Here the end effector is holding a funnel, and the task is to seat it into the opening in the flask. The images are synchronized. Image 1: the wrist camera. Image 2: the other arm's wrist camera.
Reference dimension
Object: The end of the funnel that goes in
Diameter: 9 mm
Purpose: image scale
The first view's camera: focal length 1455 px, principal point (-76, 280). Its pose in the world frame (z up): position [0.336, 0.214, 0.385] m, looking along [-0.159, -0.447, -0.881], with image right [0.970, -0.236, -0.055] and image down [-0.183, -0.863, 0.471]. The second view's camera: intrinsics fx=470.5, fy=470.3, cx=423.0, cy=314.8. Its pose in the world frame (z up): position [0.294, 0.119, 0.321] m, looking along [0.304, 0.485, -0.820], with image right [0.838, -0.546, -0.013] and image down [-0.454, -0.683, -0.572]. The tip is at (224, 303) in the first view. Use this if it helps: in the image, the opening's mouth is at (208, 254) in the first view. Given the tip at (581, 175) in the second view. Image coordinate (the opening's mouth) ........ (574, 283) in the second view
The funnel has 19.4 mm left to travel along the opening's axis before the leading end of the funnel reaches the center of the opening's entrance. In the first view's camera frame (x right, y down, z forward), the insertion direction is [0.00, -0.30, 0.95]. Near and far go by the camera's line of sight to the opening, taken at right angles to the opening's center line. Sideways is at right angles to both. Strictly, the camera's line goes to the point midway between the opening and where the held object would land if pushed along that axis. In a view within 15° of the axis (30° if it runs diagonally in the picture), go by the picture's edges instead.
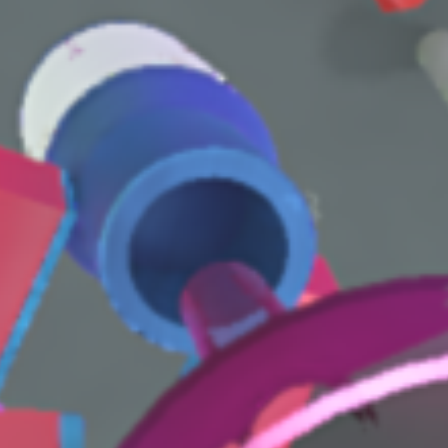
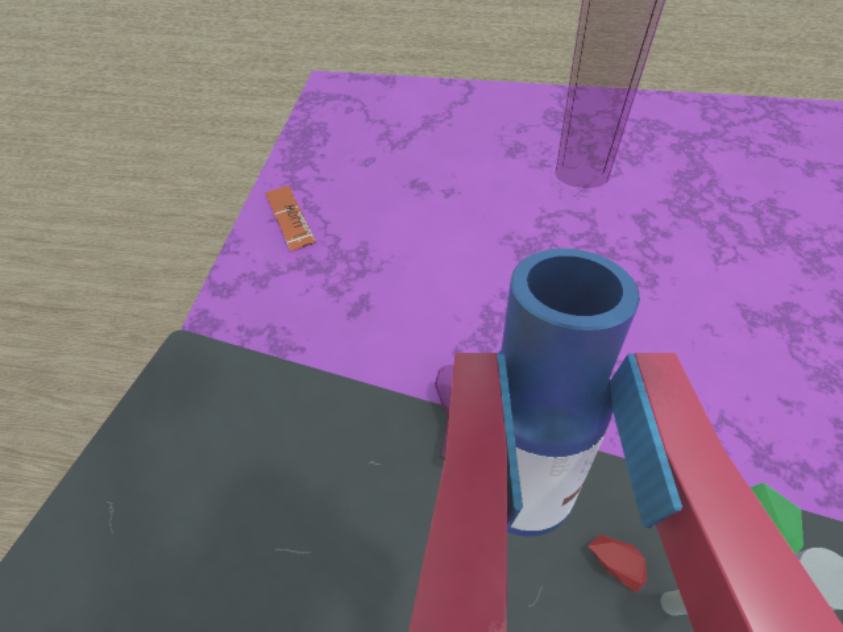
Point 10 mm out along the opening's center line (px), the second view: (587, 233)

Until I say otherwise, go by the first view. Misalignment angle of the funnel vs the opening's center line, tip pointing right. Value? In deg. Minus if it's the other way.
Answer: 0
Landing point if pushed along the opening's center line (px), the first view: (184, 240)
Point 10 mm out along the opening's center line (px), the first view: (228, 285)
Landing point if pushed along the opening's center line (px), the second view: (557, 282)
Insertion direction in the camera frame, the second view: [0.02, 0.72, 0.69]
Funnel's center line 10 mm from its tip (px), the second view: (599, 101)
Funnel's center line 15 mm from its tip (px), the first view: (265, 367)

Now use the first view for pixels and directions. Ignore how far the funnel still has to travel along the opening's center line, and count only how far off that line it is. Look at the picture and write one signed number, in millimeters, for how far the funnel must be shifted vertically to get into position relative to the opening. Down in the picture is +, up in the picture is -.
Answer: +1 mm

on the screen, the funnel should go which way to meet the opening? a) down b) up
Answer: a

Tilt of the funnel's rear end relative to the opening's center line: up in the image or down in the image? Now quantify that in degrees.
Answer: 0°

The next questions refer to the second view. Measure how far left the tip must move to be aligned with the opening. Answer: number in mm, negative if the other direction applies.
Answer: -3

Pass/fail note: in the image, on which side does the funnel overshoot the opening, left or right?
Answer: Left
